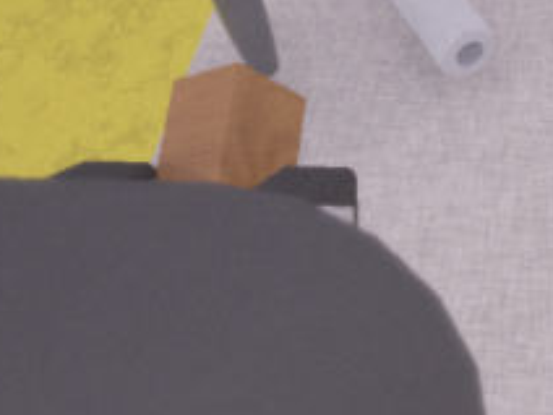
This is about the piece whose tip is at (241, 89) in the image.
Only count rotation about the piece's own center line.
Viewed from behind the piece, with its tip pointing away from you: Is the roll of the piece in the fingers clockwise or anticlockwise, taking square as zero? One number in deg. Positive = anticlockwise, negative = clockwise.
29
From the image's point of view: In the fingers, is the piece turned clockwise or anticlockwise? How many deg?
anticlockwise, 29°
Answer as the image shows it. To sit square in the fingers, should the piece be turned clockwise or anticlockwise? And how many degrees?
clockwise, 29°
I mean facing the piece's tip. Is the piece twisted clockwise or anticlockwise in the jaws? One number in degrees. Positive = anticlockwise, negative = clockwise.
-29
